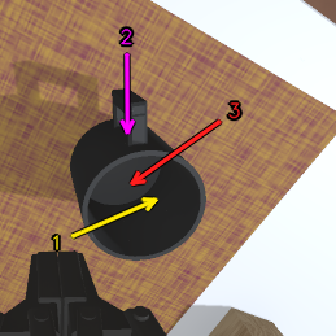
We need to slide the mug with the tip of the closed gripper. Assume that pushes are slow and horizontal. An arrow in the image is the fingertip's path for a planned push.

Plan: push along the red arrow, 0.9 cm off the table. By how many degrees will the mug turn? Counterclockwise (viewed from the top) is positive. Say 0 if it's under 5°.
-48
